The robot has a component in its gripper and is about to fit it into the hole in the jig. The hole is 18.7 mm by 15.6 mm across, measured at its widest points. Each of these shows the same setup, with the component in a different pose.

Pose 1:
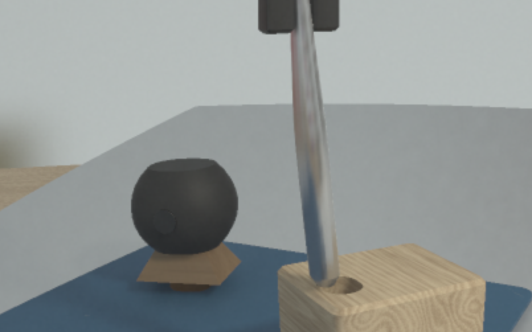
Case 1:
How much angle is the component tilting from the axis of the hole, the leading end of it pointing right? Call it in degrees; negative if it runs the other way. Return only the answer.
+5
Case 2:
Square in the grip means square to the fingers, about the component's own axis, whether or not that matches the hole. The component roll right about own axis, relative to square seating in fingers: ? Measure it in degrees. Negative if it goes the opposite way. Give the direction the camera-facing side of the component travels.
+13
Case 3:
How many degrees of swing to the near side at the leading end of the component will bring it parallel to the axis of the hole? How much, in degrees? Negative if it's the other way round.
+3
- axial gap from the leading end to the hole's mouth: 1.6 mm

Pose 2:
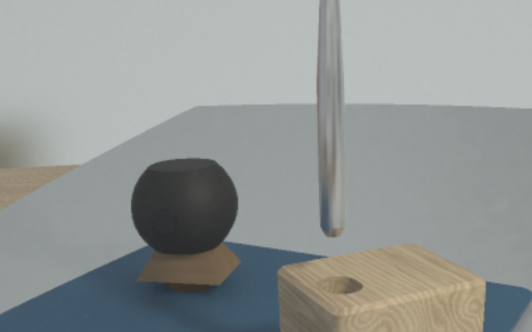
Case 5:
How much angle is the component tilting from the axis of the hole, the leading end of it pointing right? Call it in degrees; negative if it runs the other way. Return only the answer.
+1
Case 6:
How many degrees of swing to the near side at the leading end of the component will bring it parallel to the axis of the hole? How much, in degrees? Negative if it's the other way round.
-4
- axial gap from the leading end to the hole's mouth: 15.8 mm

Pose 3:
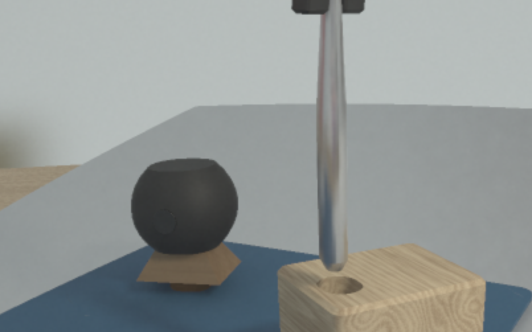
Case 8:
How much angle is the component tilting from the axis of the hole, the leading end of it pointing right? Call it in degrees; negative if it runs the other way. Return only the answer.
0
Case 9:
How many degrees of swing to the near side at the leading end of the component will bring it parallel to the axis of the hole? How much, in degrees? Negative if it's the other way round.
0
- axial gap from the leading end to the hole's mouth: 7.4 mm

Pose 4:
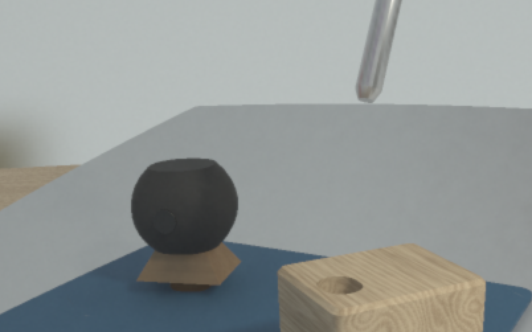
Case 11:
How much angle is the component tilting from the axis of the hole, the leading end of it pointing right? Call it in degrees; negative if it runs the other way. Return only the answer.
-12
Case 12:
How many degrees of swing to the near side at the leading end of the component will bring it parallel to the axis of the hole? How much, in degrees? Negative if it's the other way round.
-19
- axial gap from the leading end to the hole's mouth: 65.9 mm

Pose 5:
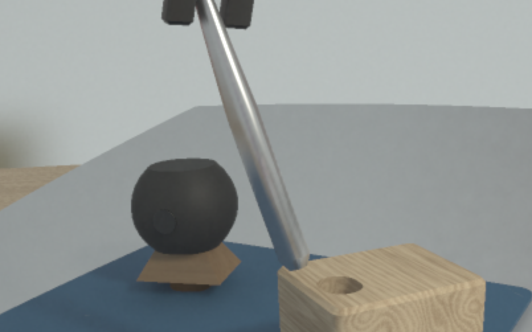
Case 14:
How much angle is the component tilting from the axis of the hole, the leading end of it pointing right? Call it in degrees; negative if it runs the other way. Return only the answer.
+19
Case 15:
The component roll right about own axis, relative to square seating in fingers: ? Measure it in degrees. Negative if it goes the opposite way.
+21
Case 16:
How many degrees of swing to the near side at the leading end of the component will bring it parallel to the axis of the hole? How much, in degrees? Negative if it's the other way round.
-8
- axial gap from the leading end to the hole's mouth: 9.9 mm

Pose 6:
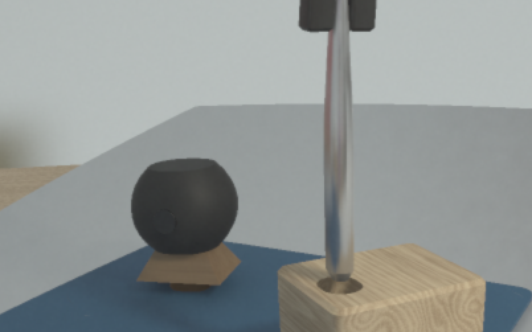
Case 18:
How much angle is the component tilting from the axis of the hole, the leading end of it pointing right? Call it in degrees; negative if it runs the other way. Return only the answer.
0
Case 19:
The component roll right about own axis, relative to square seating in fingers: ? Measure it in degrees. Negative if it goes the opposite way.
0
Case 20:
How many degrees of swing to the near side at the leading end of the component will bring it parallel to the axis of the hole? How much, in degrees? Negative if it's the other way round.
0
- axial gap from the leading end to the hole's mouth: 1.5 mm

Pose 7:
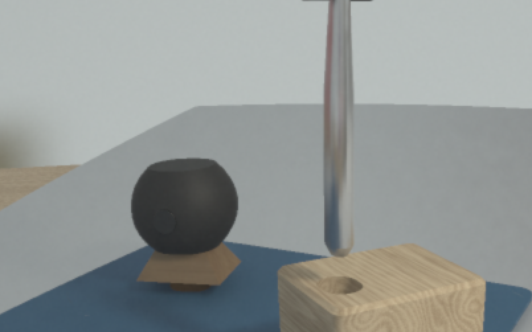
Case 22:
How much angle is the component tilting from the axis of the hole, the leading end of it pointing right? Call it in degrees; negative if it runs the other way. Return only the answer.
0
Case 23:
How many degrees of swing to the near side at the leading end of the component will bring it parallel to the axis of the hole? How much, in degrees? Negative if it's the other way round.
0
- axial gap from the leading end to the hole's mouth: 11.9 mm

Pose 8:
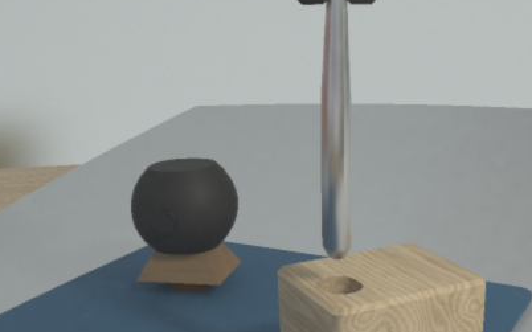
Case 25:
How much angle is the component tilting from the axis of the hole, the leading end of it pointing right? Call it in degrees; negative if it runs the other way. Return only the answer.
0
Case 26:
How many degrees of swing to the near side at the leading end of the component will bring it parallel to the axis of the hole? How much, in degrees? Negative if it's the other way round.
0
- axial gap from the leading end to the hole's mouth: 10.6 mm
